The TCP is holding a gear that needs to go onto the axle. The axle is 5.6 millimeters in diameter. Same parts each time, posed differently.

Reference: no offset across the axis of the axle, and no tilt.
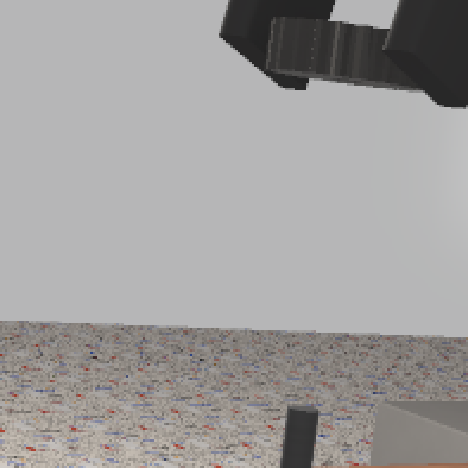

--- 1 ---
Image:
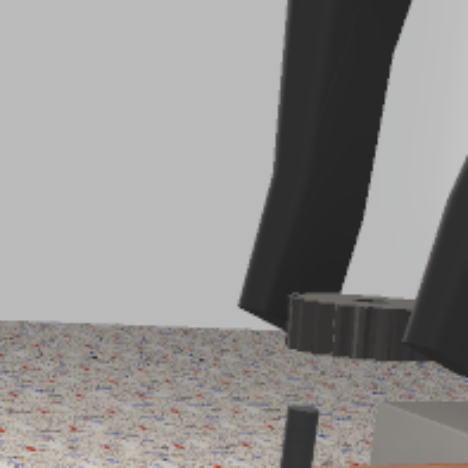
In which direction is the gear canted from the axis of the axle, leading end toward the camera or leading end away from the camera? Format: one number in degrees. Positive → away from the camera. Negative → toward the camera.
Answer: -2
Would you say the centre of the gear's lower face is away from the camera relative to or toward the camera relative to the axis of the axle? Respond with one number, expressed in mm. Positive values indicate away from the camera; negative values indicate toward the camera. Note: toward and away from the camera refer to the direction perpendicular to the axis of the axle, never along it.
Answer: -5

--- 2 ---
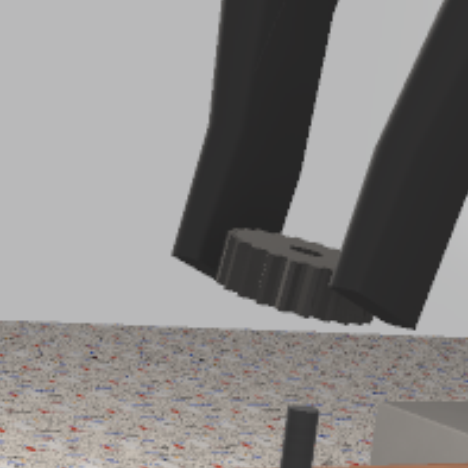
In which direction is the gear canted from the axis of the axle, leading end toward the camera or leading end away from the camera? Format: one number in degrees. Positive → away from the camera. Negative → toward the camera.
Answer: 4
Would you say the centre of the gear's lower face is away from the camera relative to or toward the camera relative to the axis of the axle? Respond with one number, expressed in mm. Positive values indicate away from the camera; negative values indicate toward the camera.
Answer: -1

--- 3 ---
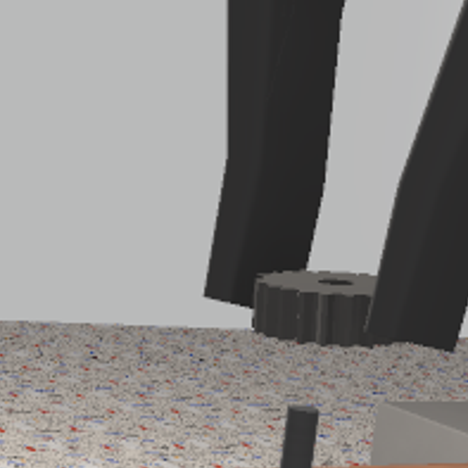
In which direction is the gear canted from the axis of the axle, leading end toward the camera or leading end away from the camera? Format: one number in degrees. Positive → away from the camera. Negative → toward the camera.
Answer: 3
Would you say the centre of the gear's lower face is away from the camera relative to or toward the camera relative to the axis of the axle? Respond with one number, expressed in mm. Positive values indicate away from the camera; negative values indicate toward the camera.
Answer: -2

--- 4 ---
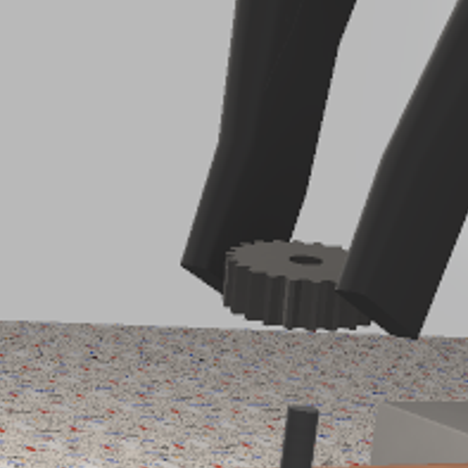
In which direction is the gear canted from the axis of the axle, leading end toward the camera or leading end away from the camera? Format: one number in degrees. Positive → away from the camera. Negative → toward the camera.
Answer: 10
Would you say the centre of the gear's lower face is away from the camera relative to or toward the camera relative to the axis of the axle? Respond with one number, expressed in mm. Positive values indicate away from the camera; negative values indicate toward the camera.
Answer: 4

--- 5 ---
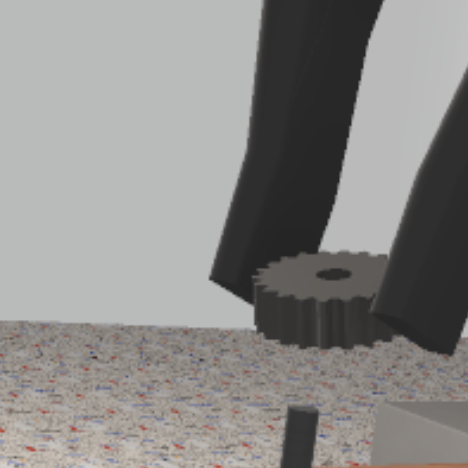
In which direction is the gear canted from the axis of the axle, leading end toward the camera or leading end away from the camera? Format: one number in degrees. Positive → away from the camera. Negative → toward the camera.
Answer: 13
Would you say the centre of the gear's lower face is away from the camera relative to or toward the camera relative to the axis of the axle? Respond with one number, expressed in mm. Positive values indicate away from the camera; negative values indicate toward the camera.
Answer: -1

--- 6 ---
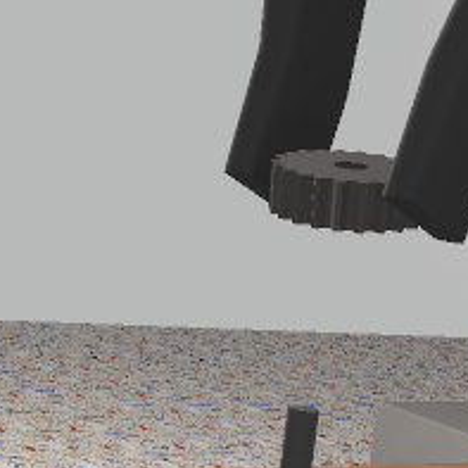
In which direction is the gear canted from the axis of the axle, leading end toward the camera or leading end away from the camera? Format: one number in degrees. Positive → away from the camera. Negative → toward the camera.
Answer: 11
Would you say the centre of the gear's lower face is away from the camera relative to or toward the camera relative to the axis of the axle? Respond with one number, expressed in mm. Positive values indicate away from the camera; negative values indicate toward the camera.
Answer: 6
